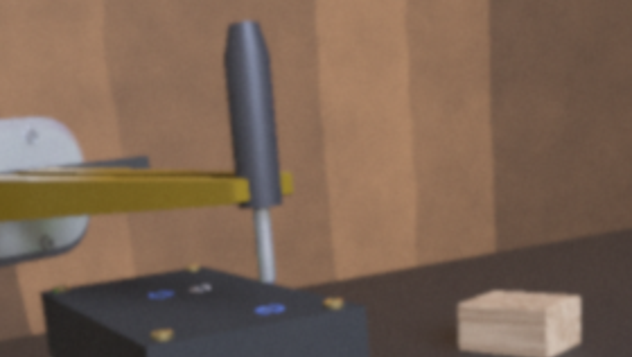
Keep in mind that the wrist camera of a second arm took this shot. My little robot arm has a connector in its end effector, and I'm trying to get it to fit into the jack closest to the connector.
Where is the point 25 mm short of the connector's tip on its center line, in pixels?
(257, 175)
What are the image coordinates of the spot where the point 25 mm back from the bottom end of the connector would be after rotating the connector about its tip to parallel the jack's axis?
(257, 175)
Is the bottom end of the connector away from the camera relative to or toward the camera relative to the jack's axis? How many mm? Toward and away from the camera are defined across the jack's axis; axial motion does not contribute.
Unclear from this view: somewhere between 3.0 mm toward and 10.0 mm away. A closer look or another angle would help.
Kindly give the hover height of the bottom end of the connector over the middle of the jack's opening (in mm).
6.4 mm
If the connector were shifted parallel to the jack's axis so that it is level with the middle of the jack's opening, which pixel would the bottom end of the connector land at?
(270, 309)
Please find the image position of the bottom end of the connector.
(267, 283)
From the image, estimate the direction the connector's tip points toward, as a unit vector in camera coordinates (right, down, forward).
[0.09, 0.96, 0.26]
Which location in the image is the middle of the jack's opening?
(269, 309)
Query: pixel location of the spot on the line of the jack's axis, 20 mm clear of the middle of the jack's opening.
(261, 225)
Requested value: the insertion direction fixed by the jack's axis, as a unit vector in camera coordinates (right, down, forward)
[0.09, 0.96, 0.26]
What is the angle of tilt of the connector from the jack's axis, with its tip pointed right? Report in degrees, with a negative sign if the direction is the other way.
0.0
